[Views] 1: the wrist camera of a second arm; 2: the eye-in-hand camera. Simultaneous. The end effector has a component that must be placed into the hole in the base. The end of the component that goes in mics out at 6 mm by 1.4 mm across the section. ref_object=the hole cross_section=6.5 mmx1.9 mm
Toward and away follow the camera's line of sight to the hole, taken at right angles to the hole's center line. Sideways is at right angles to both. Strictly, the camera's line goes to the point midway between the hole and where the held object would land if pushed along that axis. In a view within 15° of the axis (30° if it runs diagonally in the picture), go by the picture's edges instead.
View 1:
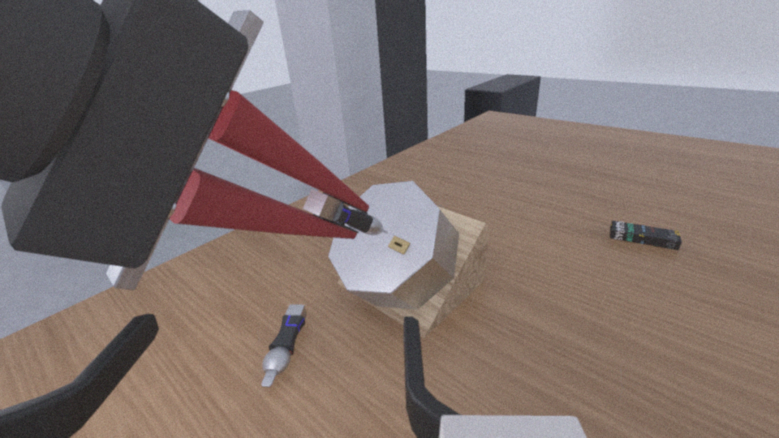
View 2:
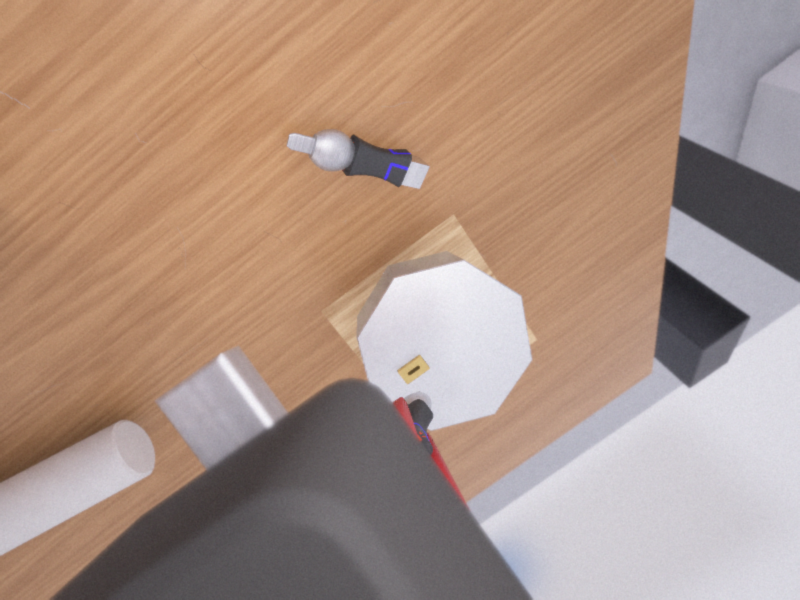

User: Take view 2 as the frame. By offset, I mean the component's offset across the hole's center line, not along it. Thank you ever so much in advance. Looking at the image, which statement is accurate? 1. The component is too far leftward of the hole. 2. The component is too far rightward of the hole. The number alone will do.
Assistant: 1

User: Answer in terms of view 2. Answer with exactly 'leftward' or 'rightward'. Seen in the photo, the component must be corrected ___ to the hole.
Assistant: rightward

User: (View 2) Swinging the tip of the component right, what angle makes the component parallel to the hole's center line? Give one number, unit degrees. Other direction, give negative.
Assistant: -8

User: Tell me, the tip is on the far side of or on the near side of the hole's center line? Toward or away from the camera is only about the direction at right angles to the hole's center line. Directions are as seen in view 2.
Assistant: far side

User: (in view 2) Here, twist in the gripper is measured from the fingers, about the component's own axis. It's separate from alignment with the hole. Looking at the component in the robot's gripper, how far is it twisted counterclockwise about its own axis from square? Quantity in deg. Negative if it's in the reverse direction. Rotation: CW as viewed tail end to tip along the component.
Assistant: 2

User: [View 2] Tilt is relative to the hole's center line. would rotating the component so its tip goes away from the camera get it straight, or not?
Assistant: no
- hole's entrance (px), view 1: (398, 244)
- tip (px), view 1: (384, 231)
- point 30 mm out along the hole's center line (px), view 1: (372, 222)
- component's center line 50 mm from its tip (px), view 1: (326, 206)
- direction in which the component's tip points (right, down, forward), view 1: [0.49, 0.26, 0.83]
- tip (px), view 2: (414, 394)
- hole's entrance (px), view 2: (413, 370)
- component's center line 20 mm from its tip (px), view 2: (411, 414)
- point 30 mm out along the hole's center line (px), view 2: (424, 401)
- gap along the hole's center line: 21 mm
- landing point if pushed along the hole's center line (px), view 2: (408, 374)
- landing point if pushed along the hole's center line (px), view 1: (401, 246)
